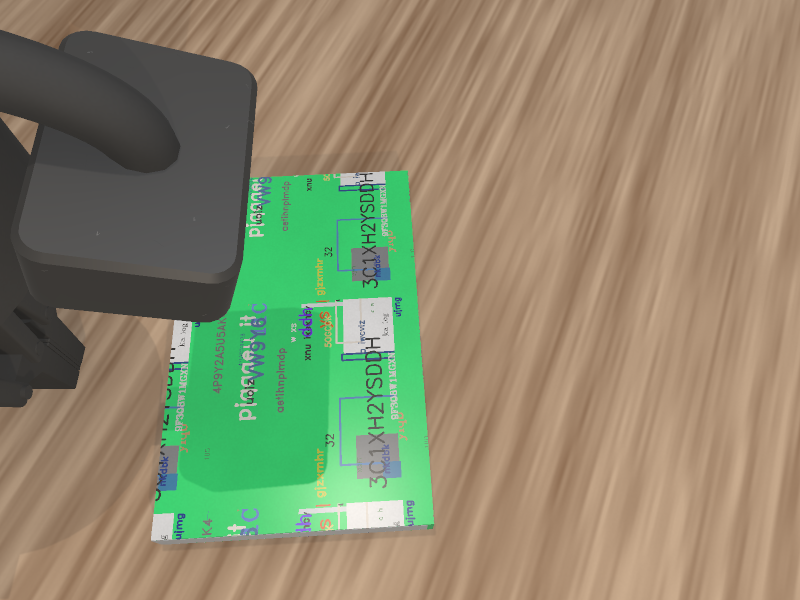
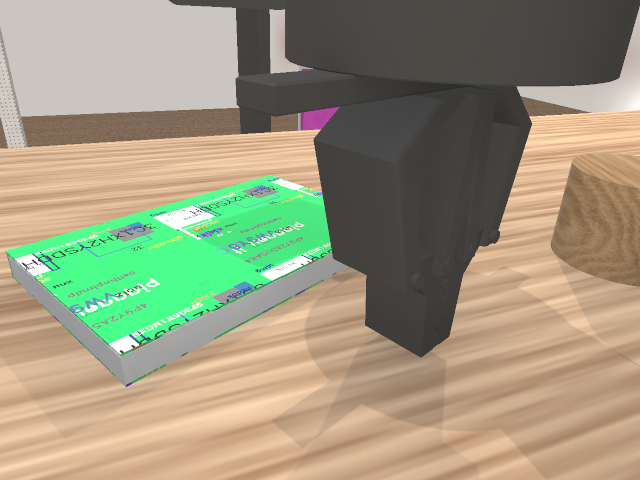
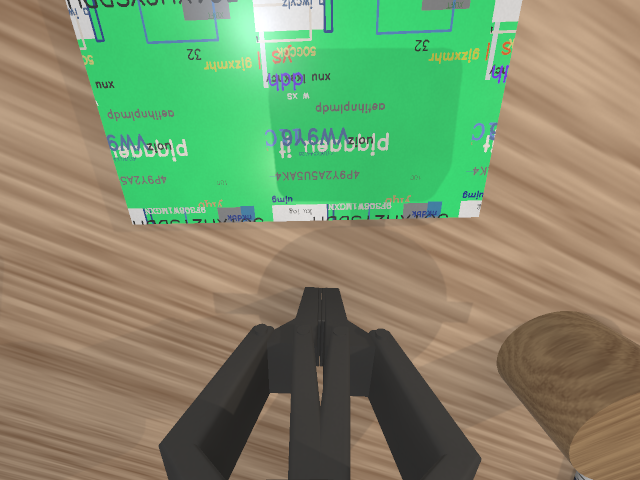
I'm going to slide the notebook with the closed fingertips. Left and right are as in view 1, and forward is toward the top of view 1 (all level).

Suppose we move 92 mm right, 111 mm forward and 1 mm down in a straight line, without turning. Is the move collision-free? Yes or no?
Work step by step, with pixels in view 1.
Path of the gripper's tip: [49, 367] to [309, 139]
Height above the table: 5 mm to 4 mm
After 54 mm, a finger hits the notebook at [183, 242].
Answer: No
